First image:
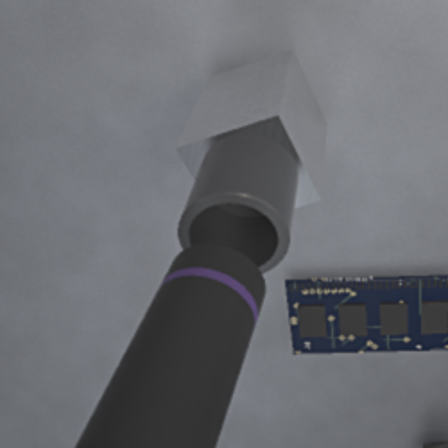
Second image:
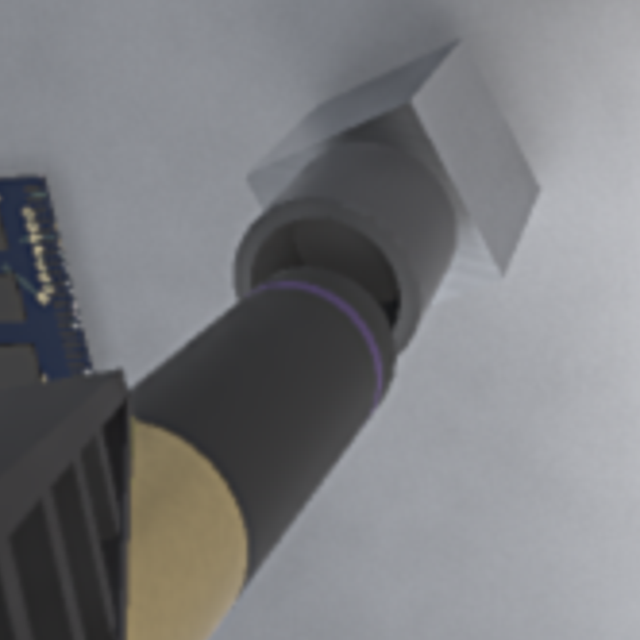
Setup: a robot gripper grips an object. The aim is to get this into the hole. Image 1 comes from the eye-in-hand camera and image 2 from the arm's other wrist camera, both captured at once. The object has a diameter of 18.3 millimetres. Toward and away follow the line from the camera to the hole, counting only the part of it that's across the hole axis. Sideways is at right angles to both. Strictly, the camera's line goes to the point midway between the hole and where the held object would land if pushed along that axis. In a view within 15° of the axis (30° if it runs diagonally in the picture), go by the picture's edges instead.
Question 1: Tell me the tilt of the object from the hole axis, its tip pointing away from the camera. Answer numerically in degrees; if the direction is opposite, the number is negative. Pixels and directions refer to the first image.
-2
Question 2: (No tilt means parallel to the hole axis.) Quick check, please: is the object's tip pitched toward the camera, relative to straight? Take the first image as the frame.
Yes
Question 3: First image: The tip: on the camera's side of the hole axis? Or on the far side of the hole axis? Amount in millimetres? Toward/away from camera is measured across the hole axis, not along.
Camera's side, 3.4 mm
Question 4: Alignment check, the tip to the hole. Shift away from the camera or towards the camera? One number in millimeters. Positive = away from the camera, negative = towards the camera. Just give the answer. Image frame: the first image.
3.4
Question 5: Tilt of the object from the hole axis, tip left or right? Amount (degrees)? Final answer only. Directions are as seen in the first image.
Right, 7 deg
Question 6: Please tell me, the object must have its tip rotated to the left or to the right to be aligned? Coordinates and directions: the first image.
To the left.
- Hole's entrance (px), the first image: (233, 238)
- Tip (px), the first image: (218, 279)
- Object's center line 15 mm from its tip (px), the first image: (187, 352)
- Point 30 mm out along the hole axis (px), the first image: (199, 373)
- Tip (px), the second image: (315, 347)
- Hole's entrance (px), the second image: (324, 291)
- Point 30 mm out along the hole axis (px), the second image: (233, 418)
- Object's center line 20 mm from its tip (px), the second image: (247, 418)
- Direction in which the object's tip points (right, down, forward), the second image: [0.35, -0.16, 0.92]
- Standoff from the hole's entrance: 14.1 mm
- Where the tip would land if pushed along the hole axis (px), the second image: (352, 292)
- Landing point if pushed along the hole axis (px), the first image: (233, 225)
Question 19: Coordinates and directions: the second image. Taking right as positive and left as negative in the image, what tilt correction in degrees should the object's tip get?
-5°
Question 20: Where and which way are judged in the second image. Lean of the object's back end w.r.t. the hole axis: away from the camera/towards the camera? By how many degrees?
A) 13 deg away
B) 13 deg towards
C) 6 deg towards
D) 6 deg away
C
